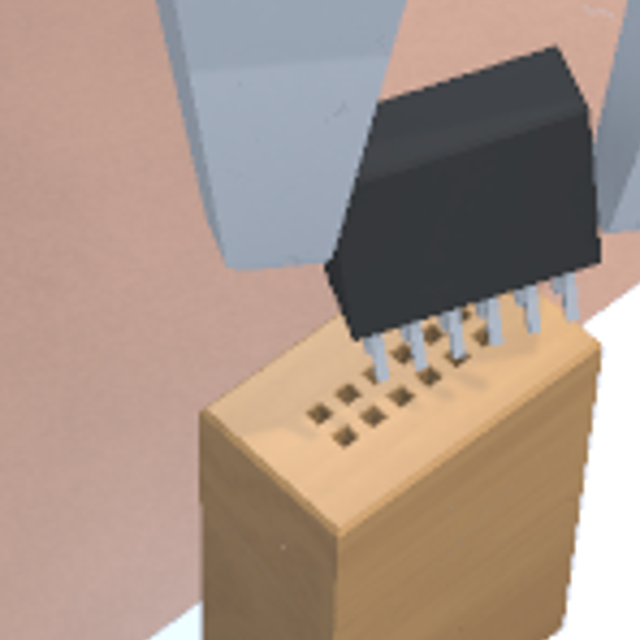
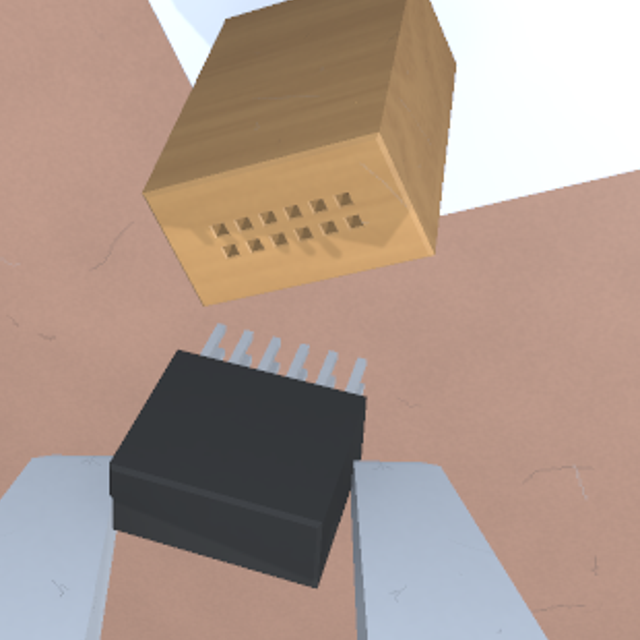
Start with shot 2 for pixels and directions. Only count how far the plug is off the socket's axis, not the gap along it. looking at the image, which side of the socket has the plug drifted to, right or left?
right
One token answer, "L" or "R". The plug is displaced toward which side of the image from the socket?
R
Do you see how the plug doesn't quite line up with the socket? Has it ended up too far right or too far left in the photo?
It's ended up too far right.
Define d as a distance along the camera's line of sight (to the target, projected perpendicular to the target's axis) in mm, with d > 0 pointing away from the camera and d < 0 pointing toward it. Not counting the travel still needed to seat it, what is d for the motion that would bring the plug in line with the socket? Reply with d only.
-5
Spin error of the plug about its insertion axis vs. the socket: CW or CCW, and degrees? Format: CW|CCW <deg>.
CW 25
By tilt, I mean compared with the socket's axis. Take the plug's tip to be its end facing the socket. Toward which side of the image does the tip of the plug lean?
Right
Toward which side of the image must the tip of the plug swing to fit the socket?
Left
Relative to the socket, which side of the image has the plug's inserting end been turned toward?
Right
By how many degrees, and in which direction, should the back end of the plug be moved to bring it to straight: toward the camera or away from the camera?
4°, away from the camera
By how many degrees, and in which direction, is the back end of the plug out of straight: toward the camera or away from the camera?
4°, toward the camera
